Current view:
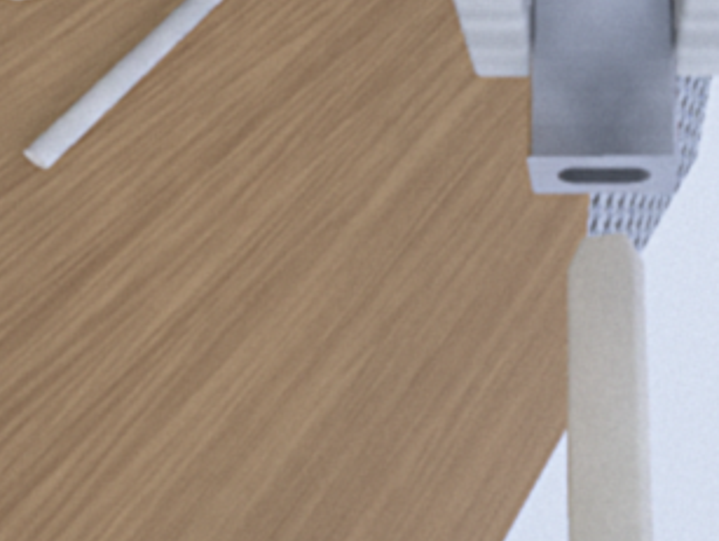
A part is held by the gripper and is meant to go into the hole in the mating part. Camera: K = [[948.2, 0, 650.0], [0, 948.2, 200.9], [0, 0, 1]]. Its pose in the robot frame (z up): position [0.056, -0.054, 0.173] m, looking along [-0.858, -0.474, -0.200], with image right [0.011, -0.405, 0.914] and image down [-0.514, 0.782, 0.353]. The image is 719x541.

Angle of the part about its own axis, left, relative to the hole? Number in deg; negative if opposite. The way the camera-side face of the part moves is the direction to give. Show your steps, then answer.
Across its leading end, its midline runs from (582, 240) to (627, 234)
Matched to the hole, that would run from (580, 238) to (629, 237)
So it's rolled about 22° left
Answer: 22
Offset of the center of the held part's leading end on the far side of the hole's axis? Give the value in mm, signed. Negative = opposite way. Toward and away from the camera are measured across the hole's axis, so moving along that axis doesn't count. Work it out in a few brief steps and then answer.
Leading end at (604, 237), hole at (604, 175)
Gap along the axis ≈ 8.7 mm
Pushed straight in, it lands at (604, 175)
Its miss has a component of 0.1 px to the near side
Scale that way ≈ 2.95 px/mm
Offset = 0.1 / 2.95 = 0.0 mm
Answer: 0.0
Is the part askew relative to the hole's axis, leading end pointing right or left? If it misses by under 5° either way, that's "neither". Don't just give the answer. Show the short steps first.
Leading end at (604, 237)
30 mm back along its center line: (609, 478)
If it were straight, that would be at (606, 478)
The difference has a component of 2.8 px right
At about 8.46 px/mm, that's 2.8 / 8.46 = 0.3 mm
Its rear end leans asin(0.3 / 30) = 1° that way, so its leading end points left
Answer: neither
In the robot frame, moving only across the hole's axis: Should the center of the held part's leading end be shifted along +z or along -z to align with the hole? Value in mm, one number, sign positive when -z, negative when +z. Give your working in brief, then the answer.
Move right ≈ 0.0 mm, along [-0.03, -0.43, 0.90]
Move to the far side ≈ 0.0 mm, along [-0.99, -0.14, -0.10]
z: 0.0 × 0.9 + 0.0 × -0.1 = 0.0 mm
Answer: 0.0
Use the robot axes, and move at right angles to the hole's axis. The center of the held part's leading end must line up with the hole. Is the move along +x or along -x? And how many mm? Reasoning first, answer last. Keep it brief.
Move right ≈ 0.0 mm, along [-0.03, -0.43, 0.90]
Move to the far side ≈ 0.0 mm, along [-0.99, -0.14, -0.10]
x: 0.0 × -0.03 + 0.0 × -0.99 = 0.0 mm
Answer: 0.0 mm
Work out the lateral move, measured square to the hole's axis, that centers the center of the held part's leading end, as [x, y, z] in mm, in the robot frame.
[0.0, 0.0, 0.0]
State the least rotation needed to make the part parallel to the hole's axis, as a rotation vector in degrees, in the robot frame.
[-1, 1, -2]
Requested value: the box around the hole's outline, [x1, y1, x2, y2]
[557, 167, 650, 183]
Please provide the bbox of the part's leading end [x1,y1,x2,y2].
[581, 232, 627, 242]
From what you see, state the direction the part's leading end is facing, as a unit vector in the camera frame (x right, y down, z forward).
[-0.03, -0.94, 0.33]
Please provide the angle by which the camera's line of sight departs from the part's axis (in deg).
73°
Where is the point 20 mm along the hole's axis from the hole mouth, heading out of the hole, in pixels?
(605, 322)
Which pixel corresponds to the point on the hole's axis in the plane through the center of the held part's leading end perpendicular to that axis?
(604, 237)
